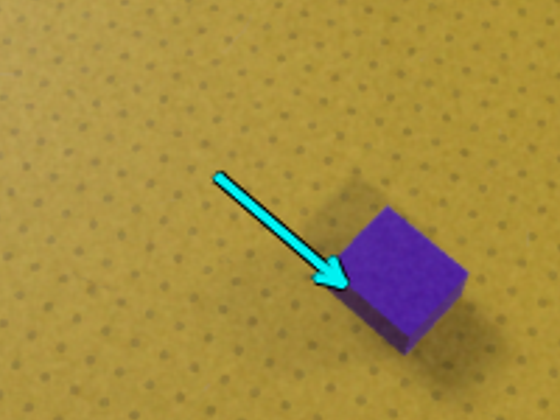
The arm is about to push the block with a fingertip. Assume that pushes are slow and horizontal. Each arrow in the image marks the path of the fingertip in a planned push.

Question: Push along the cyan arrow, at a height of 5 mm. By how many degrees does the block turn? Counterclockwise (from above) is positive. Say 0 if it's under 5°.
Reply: 28
